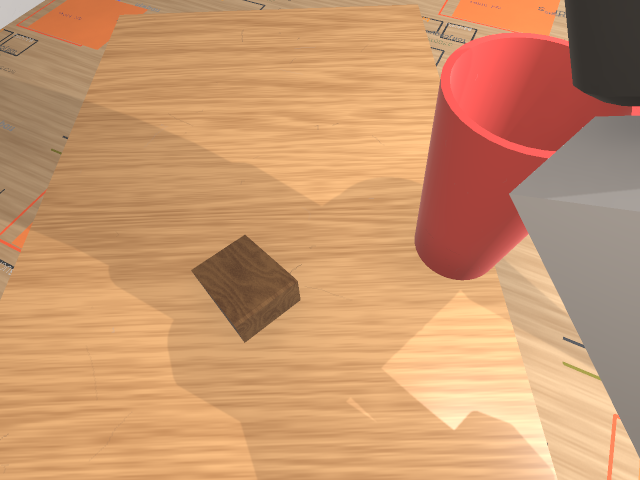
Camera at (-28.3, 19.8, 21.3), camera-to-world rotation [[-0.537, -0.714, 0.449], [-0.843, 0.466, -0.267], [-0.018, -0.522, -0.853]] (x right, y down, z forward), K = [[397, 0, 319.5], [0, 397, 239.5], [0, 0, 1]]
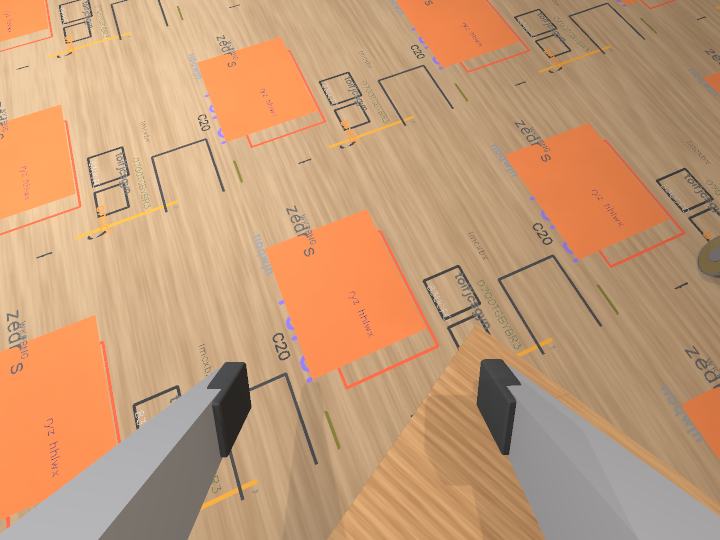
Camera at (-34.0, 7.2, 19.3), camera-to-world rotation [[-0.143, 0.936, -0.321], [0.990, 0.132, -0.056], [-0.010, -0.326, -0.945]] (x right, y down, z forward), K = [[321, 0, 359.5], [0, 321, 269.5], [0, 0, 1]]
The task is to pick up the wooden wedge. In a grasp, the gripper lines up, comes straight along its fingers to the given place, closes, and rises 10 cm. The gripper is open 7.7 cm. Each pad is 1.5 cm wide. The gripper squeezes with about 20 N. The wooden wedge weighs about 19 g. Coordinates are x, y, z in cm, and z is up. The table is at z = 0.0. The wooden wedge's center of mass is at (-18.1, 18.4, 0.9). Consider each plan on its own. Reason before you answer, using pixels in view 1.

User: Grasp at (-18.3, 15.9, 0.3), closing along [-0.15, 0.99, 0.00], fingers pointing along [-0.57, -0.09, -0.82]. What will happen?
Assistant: Open fingertips: (236, 316) and (338, 237)
Their height above the table: 0.3 cm
Way in: a finger hits the wooden wedge at (208, 292).
Answer: A finger hits the wooden wedge on the way in.

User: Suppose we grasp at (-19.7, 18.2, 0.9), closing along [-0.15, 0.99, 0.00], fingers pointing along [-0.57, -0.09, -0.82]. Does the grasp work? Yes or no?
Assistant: Open fingertips: (207, 355) and (319, 266)
Their height above the table: 0.9 cm
Way in: clear.
The fingers overlap it by 1.6 cm from their tips.
Width at the pads: 3.8 cm
Once gripped, the pads press on it head-on.
Weight: about 19 g
Center of mass: (249, 288)
The pads can hold that.
Answer: Yes

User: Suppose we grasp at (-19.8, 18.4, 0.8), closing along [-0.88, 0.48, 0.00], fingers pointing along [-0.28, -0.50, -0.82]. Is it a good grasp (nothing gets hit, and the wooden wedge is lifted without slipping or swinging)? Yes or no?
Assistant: Open fingertips: (264, 252) and (263, 387)
Their height above the table: 0.8 cm
Way in: a finger hits the wooden wedge at (247, 252).
Answer: No

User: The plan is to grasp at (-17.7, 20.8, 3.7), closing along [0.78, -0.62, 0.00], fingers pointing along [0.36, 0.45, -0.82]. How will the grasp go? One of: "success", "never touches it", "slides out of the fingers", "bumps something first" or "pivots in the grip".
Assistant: Open fingertips: (169, 361) and (212, 218)
Their height above the table: 3.7 cm
Way in: clear.
Between the pads: nothing. They close 1.6 cm to the side of it.
Answer: never touches it

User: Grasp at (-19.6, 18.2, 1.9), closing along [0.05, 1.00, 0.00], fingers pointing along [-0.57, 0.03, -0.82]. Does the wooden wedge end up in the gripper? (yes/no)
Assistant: Open fingertips: (195, 336) and (327, 268)
Their height above the table: 1.9 cm
Way in: clear.
The fingers overlap it by 0.7 cm from their tips.
Width at the pads: 4.0 cm
Once gripped, the pads press on it about 5° from head-on.
Weight: about 19 g
Center of mass: (249, 288)
The pads can hold that.
Answer: yes

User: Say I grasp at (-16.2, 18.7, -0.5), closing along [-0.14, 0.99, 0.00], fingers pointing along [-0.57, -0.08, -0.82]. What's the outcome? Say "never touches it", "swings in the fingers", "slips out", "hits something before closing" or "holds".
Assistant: Open fingertips: (180, 317) and (284, 241)
Their height above the table: -0.5 cm
Way in: a finger hits the table at (271, 223).
Answer: hits something before closing
